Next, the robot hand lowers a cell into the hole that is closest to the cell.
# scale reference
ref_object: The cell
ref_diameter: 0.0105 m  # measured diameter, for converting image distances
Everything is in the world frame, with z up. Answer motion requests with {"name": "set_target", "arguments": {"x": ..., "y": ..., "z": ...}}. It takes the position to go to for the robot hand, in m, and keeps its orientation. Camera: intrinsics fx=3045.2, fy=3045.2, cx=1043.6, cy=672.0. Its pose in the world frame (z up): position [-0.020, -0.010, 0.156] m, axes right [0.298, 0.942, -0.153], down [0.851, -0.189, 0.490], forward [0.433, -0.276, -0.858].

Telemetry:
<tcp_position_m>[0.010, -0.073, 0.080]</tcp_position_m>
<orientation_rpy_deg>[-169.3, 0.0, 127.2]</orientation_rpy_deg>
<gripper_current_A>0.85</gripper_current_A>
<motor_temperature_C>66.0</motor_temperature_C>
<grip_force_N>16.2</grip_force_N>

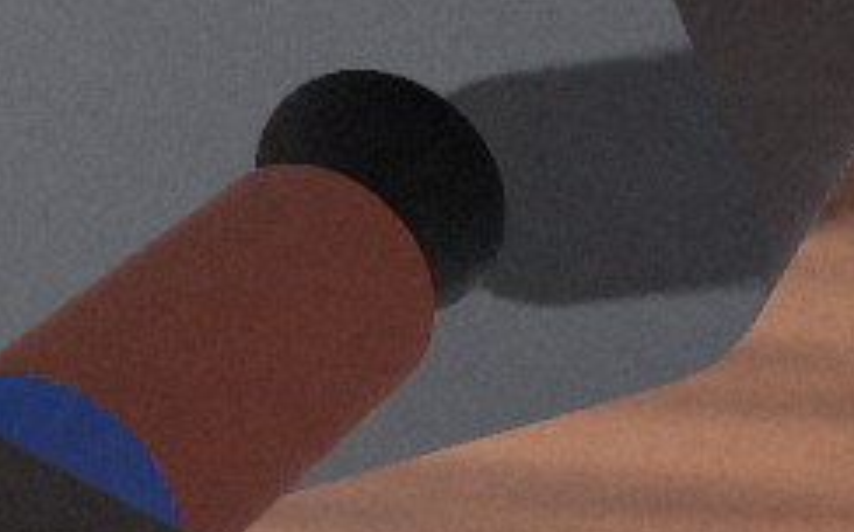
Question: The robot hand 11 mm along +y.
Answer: {"name": "set_target", "arguments": {"x": 0.010, "y": -0.062, "z": 0.080}}
